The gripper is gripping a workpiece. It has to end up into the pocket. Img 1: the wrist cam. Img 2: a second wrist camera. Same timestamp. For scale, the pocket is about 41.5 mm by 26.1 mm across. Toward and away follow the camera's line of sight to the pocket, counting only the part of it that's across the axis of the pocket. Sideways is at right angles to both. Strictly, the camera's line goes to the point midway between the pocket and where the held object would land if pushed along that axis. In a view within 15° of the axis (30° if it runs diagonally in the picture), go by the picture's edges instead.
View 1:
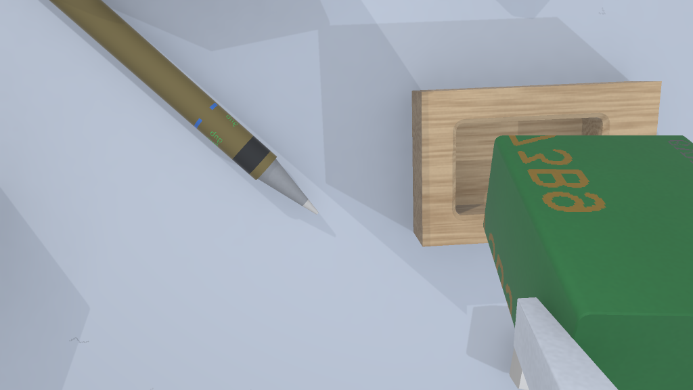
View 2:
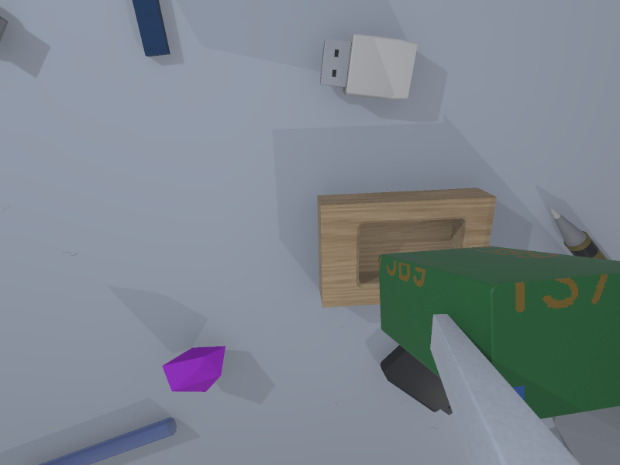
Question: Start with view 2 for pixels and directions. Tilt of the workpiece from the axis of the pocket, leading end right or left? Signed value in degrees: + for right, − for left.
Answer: -16
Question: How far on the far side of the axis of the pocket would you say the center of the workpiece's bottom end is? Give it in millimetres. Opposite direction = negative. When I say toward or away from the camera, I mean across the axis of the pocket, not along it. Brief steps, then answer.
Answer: View 2: leading end at (438, 288), pocket at (412, 253)
View 1: leading end at (578, 185), pocket at (530, 167)
Let g be the gap along the axis, d the offset away from view 2's camera, and s the offset to the right in view 2
s ≈ -0.3 mm
In view 2 it looks 13.8 mm out along the axis: 0.51 g + 0.86 d = 13.8
In view 1 it looks 11.1 mm out along the axis: 0.42 g - 0.8 d - 0.42 s = 11.1
Solving: g = 26.6 mm, d = 0.3 mm
Answer: 0.3
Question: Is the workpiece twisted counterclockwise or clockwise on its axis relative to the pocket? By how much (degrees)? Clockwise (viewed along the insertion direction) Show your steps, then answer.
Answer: Across its leading end, its midline runs from (437, 249) to (439, 325)
Matched to the pocket, that would run from (436, 249) to (440, 325)
So it's rolled about 1° clockwise
Answer: Clockwise, 1°
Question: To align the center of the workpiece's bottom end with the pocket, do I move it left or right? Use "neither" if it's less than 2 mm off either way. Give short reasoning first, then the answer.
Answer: Leading end at (438, 288), pocket at (412, 253)
Gap along the axis ≈ 26.6 mm
Pushed straight in, it lands at (412, 254)
Its miss has a component of 0.8 px left
Scale that way ≈ 2.6 px/mm
Offset = 0.8 / 2.6 = 0.3 mm
Answer: neither
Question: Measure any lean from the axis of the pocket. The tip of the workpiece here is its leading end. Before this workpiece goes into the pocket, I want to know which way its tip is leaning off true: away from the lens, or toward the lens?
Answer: Away from the lens
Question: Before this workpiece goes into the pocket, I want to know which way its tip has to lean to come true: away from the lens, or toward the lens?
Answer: Toward the lens
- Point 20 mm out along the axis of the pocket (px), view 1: (564, 181)
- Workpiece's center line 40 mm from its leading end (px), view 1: (662, 309)
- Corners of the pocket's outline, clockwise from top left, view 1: (457, 124), (606, 117), (599, 208), (456, 216)
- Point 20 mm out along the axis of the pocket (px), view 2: (431, 277)
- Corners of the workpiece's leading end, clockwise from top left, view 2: (377, 254), (493, 245), (495, 319), (381, 332)
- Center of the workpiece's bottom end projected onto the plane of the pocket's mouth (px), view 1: (530, 165)
